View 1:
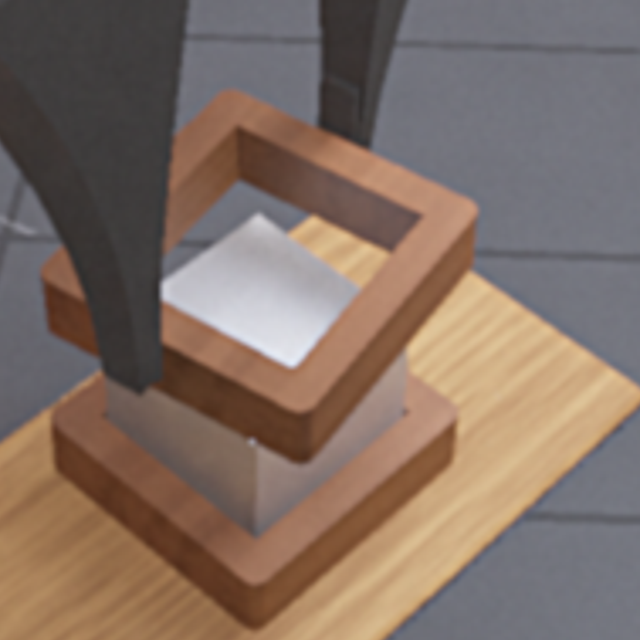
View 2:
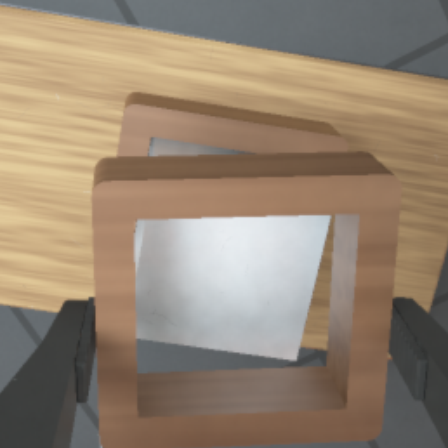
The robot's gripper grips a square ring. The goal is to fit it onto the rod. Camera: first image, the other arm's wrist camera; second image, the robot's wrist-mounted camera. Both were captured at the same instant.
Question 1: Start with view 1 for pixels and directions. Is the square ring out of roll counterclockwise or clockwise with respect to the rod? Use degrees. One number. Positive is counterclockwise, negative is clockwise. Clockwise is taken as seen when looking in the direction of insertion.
9.9
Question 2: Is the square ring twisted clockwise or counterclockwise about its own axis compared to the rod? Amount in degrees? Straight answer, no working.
counterclockwise, 9.9 deg
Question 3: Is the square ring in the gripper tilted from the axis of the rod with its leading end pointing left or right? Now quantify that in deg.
right, 1.5 deg
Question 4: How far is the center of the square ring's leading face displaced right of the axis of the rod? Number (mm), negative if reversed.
0.8
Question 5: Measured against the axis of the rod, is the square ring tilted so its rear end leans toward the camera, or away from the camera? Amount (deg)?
toward, 1.5 deg
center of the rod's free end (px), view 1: (257, 324)
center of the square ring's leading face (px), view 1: (264, 295)
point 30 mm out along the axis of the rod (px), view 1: (260, 142)
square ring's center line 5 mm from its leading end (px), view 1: (264, 266)
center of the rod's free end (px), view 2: (227, 270)
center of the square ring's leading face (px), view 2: (233, 282)
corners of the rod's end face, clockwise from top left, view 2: (154, 172), (334, 200), (296, 360), (125, 336)
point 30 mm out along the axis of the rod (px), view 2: (257, 397)
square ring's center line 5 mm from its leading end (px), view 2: (239, 300)
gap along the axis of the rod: 6.0 mm
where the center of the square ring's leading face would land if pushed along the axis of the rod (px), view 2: (229, 263)
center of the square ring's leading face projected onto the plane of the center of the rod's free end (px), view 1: (264, 329)
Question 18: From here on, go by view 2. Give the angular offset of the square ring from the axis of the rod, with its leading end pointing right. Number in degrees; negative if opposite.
-1.9
